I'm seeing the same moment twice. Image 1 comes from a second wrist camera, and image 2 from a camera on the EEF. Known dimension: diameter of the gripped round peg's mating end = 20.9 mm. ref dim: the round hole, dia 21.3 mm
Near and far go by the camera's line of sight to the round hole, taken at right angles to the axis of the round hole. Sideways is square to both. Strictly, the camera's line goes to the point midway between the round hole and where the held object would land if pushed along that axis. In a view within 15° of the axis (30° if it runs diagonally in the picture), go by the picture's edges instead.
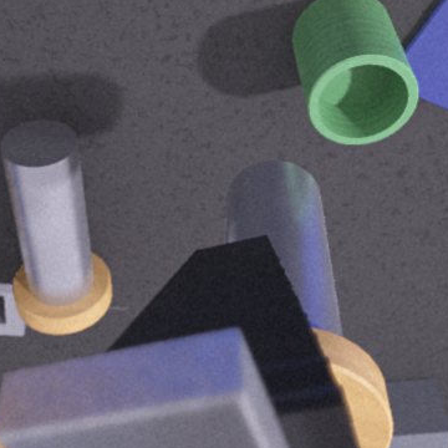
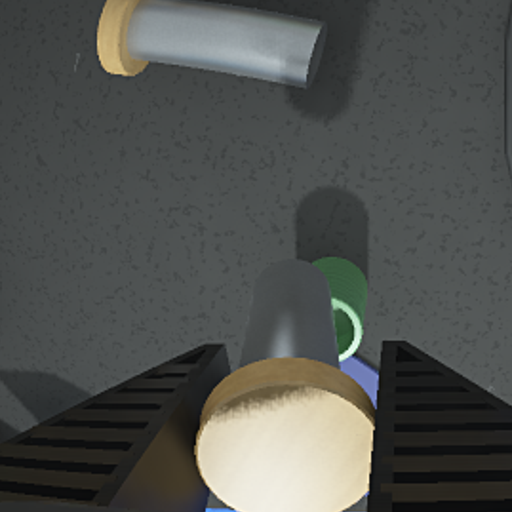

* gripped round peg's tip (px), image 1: (273, 200)
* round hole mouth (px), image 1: (362, 102)
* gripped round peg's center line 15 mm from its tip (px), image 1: (275, 241)
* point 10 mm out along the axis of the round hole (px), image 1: (371, 128)
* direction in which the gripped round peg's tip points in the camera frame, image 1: [0.08, -0.54, 0.84]
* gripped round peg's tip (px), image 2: (291, 295)
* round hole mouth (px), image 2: (322, 331)
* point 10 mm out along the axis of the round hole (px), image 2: (318, 347)
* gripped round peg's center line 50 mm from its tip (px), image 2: (289, 410)
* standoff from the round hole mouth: 23.1 mm
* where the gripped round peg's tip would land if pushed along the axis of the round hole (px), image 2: (305, 261)
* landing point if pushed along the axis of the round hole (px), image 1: (263, 137)
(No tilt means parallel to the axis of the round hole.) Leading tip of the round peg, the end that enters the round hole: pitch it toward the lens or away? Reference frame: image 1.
Toward the lens
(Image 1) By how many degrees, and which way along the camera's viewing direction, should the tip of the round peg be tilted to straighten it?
10° toward the camera
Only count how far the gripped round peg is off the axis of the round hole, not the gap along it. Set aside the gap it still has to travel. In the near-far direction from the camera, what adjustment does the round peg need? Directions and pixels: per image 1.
Move it nearer the camera.
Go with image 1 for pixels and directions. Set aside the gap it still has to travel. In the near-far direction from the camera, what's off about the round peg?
It's too far from the camera.
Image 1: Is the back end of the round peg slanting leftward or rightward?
It slants leftward.
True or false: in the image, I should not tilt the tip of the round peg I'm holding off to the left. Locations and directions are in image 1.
False
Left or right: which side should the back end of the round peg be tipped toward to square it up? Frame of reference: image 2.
Left
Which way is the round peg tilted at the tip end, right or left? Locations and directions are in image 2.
Left
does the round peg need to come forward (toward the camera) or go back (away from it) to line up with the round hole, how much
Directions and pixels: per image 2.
back, 22.0 mm
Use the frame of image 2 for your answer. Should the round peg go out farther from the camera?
Yes
